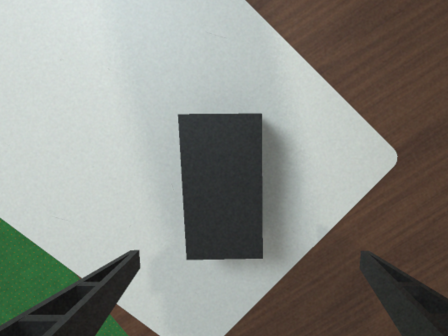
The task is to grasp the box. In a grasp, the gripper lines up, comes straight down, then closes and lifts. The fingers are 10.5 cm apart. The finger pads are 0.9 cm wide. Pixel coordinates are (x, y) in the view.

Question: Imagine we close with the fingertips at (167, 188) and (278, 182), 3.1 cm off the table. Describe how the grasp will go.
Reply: It's held firmly, and lifts cleanly.
